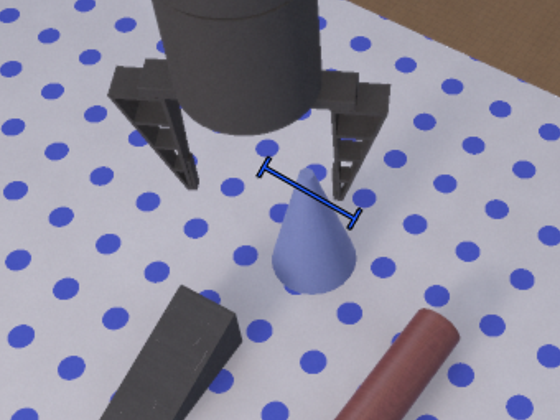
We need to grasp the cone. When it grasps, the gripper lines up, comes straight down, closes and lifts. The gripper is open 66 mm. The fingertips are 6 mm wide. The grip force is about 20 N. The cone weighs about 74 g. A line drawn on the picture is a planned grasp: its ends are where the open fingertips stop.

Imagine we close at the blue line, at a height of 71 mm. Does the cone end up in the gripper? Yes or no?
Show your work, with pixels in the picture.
Open fingertips: (263, 167) and (354, 218)
Way in: clear.
The fingers overlap it by 17 mm from their tips.
Width at the pads: 16 mm
Once gripped, the pads press on it about 15° from head-on.
Weight: about 74 g
Center of mass: (312, 235), 0 mm horizontally from the middle of where it's gripped
The pads can hold that.
Answer: Yes
